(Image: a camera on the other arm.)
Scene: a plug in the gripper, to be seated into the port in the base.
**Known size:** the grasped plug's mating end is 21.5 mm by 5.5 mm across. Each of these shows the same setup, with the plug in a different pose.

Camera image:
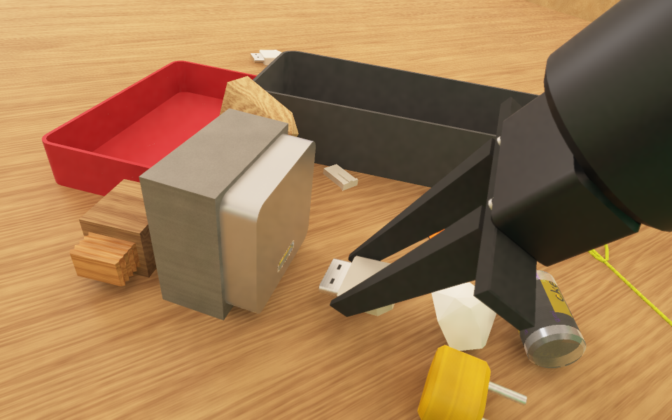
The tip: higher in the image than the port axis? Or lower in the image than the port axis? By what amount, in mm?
3.3 mm lower
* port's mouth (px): [286, 255]
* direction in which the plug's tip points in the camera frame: [-0.91, -0.17, 0.37]
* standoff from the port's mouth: 25.9 mm

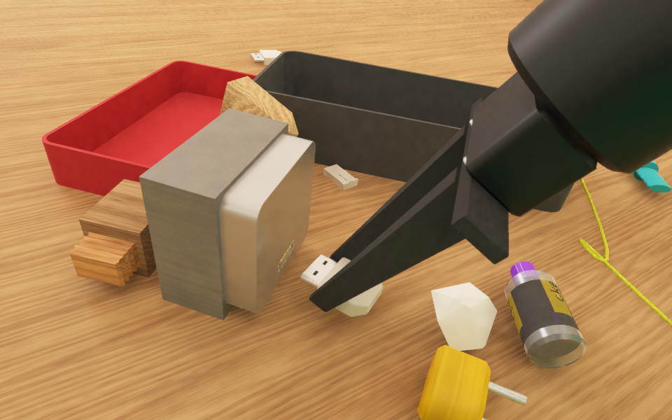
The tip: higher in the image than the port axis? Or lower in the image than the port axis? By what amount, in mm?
1.9 mm lower
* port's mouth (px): [286, 255]
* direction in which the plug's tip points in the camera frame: [-0.86, -0.38, 0.34]
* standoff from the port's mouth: 16.4 mm

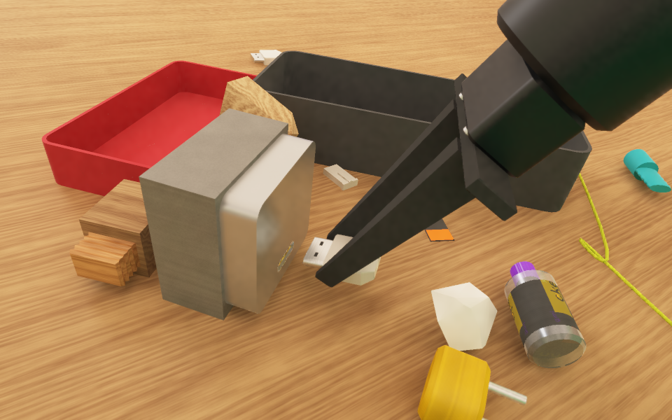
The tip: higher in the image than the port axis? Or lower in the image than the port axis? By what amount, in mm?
6.3 mm higher
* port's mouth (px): [286, 255]
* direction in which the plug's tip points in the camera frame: [-0.96, -0.17, 0.22]
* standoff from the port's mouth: 11.5 mm

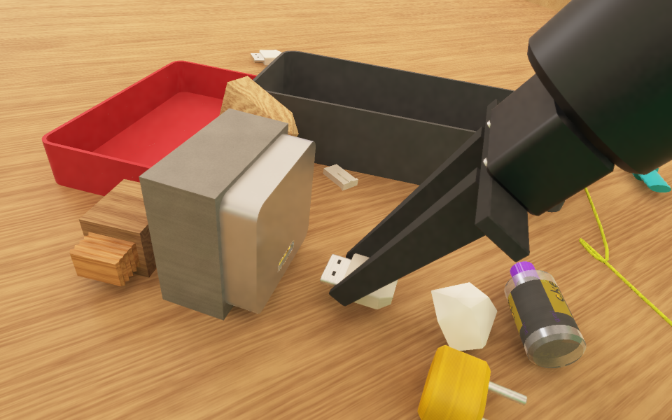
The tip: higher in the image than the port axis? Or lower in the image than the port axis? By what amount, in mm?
0.0 mm
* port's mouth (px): [286, 255]
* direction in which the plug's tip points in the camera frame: [-0.95, -0.27, 0.18]
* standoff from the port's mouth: 23.5 mm
